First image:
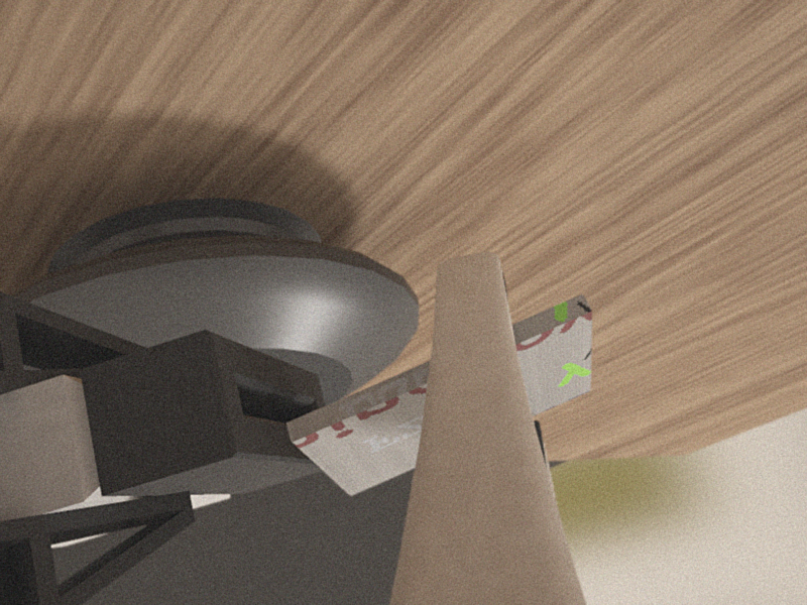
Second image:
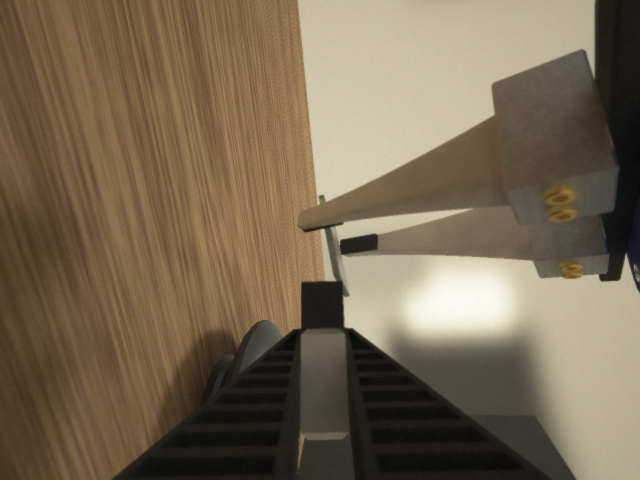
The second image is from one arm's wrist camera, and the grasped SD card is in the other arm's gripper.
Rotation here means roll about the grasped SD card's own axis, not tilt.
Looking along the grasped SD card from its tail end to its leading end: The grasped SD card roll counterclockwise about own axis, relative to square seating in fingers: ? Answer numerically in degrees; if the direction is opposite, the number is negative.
23
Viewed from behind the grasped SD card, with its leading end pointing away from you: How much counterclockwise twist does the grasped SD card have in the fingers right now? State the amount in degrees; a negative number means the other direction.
23
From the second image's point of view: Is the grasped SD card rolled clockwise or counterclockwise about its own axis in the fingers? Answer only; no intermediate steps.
clockwise
